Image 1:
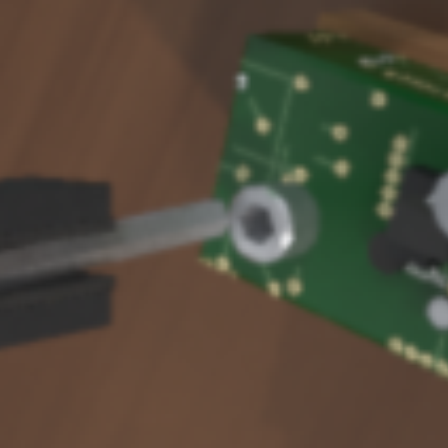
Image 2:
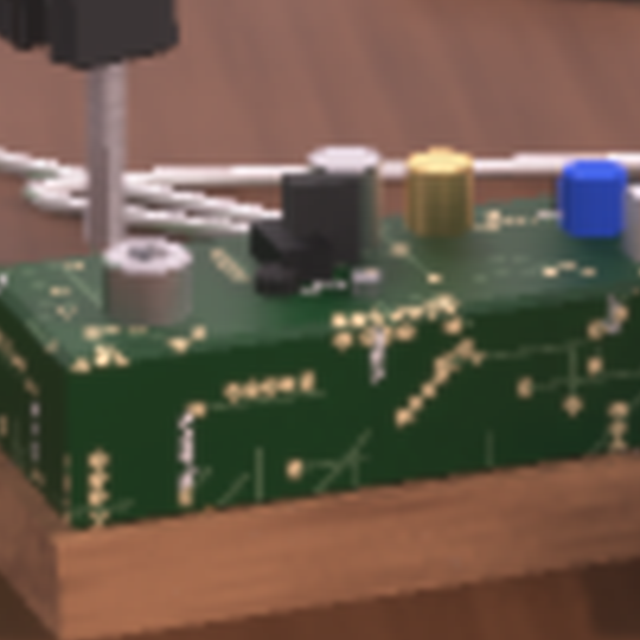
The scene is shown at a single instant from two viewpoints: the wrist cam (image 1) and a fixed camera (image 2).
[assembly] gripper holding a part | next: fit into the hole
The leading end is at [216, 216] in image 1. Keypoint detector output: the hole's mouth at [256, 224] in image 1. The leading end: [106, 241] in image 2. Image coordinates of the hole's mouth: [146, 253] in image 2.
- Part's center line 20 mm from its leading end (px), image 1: [95, 245]
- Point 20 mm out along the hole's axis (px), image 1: [140, 246]
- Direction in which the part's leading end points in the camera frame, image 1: [0.70, -0.05, 0.72]
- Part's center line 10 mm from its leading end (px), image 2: [105, 141]
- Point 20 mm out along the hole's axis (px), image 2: [142, 51]
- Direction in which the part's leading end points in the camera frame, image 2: [-0.01, 0.90, 0.44]
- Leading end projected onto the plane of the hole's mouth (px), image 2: [107, 260]
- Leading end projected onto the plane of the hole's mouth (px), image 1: [226, 214]
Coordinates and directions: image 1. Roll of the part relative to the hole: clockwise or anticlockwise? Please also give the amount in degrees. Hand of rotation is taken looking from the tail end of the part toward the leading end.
Unclear from this view: somewhere between 13° clockwise and 19° anticlockwise. I'd look again from closer, or from another side.
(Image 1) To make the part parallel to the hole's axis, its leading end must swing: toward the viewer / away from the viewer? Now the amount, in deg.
1° away
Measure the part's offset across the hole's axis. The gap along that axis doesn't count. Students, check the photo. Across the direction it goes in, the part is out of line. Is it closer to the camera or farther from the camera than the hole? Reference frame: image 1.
Farther
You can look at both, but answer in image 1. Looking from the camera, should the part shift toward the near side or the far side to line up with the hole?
Near side
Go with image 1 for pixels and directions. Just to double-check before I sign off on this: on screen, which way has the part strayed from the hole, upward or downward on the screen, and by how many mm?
Upward, 1.6 mm
